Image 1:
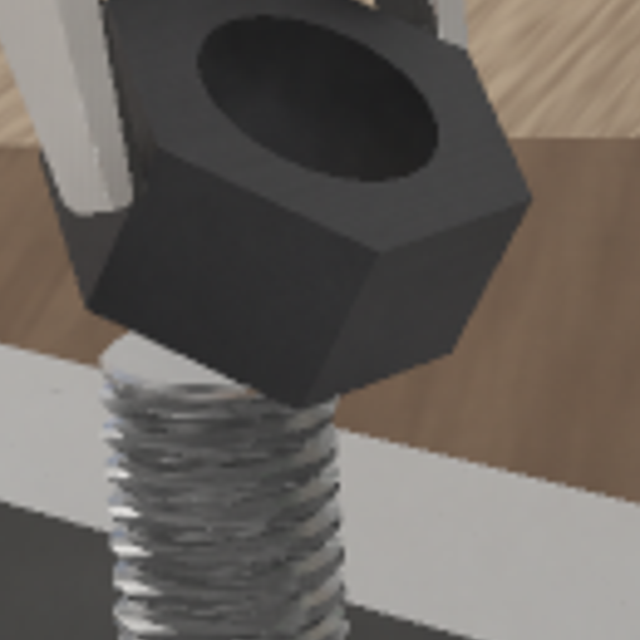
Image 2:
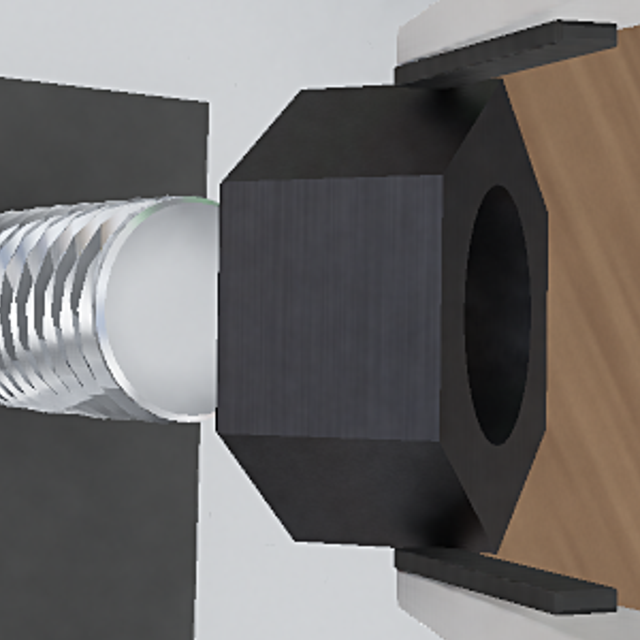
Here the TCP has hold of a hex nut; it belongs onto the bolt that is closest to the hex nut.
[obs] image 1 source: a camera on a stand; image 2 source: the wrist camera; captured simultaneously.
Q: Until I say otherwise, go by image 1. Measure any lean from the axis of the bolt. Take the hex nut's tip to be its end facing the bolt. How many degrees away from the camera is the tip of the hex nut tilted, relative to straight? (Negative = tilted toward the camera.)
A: 22°

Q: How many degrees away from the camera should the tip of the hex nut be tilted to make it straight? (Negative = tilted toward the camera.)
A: -22°

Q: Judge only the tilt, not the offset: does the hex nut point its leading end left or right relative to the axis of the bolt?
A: left

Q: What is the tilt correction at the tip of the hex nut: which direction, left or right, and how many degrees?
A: Right, 23°

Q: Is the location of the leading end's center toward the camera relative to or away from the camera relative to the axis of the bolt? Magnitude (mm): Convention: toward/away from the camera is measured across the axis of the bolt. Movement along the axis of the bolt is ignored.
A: toward, 3 mm
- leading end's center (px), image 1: (242, 256)
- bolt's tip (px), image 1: (215, 349)
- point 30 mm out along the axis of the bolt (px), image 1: (199, 55)
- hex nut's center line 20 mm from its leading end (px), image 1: (317, 100)
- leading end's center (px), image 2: (294, 314)
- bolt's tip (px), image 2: (195, 309)
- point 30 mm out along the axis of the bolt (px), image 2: (390, 308)
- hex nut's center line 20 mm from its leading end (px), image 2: (495, 315)
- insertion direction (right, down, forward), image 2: [-0.54, 0.00, 0.84]
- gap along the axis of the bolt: 10 mm
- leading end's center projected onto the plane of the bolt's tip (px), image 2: (232, 314)
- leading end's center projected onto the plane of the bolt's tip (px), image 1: (248, 358)

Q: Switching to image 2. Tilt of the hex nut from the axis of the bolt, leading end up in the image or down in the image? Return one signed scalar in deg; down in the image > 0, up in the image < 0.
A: 0
